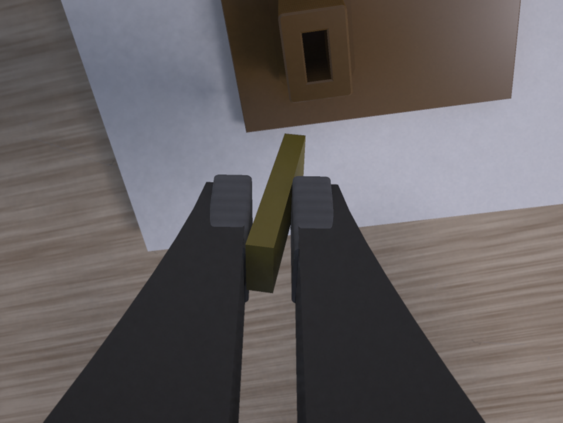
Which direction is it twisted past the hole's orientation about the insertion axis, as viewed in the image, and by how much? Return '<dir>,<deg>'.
clockwise,9
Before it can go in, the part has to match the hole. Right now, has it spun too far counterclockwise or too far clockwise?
clockwise
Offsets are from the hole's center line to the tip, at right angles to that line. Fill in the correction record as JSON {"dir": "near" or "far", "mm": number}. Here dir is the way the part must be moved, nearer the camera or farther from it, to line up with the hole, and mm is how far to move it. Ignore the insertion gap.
{"dir": "near", "mm": 18.5}
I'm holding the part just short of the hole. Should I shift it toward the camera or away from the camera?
I should shift it toward the camera.
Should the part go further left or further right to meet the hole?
right
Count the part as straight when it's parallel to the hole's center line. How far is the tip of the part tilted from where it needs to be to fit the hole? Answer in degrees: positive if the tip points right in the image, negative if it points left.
+10°
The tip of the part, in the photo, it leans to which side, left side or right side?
right
